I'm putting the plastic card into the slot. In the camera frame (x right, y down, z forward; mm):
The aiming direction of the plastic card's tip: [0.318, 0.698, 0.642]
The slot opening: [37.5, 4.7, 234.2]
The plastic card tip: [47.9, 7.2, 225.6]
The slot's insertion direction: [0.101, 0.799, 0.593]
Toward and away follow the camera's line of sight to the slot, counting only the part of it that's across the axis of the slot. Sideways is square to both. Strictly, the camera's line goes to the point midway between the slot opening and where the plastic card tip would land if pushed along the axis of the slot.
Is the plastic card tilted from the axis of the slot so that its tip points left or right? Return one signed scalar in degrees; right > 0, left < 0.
12
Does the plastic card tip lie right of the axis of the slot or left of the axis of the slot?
Right
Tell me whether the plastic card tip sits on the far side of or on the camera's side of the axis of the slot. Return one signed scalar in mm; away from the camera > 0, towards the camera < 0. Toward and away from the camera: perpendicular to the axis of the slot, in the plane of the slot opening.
-7
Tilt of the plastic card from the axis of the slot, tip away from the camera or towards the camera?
Away
